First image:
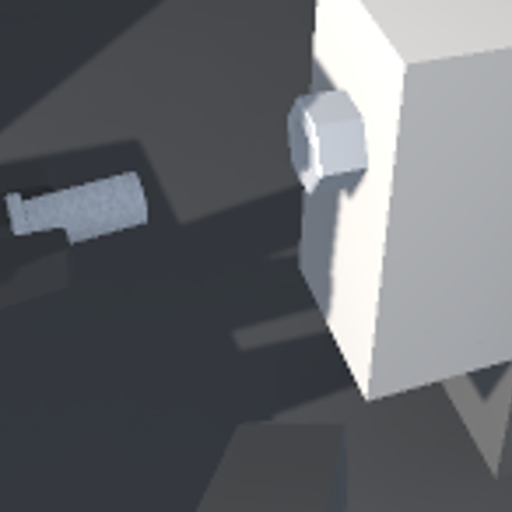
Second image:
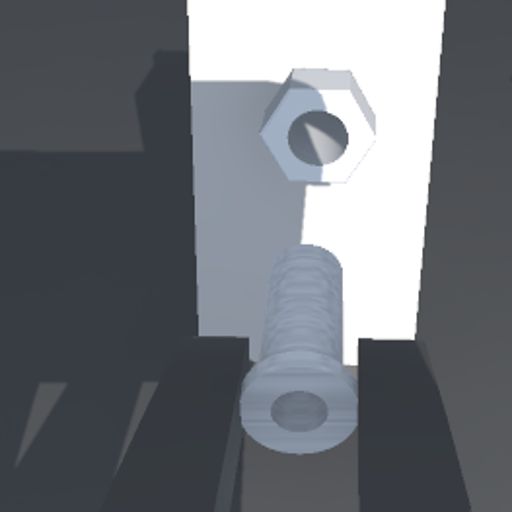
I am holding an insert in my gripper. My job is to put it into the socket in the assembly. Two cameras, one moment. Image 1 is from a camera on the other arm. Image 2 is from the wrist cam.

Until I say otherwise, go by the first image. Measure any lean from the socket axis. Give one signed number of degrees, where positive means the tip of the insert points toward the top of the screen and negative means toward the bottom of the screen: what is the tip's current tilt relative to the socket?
5
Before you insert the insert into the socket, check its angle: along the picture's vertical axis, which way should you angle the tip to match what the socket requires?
Down
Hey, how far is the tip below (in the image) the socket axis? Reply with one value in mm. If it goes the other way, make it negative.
+3.3
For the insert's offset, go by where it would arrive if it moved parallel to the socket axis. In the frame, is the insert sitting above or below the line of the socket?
Below
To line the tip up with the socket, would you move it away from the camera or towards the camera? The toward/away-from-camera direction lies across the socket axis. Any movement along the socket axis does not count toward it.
Towards
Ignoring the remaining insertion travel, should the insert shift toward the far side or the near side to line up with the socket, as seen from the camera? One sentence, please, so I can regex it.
It should shift toward the near side.
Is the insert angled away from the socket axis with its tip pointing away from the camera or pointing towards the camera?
Towards
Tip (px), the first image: (140, 196)
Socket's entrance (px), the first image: (302, 146)
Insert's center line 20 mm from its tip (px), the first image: (16, 230)
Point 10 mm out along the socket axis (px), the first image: (246, 156)
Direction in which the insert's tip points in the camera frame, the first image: [0.88, -0.23, 0.41]
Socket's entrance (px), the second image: (318, 138)
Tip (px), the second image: (306, 273)
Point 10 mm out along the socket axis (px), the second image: (314, 169)
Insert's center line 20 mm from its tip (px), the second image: (299, 409)
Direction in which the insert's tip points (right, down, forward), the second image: [-0.01, -0.45, 0.89]
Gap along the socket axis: 28.1 mm
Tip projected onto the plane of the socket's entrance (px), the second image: (316, 164)
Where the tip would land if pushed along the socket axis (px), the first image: (300, 165)
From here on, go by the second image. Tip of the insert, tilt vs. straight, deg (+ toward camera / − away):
5°
